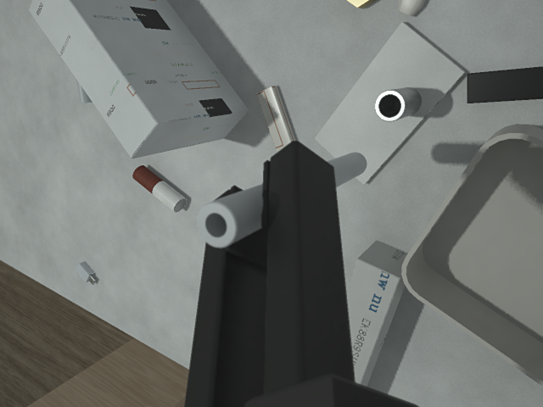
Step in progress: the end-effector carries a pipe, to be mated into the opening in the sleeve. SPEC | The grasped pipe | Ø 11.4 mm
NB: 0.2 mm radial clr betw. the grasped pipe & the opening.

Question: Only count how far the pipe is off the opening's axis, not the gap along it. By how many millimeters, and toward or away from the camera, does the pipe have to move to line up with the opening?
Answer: 17 mm toward the camera.

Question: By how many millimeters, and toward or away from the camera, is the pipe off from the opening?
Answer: 17 mm away from the camera.

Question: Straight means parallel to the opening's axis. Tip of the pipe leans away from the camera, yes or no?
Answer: Yes

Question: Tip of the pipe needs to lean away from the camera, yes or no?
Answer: No

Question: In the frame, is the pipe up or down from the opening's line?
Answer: It's down from the line in the frame.
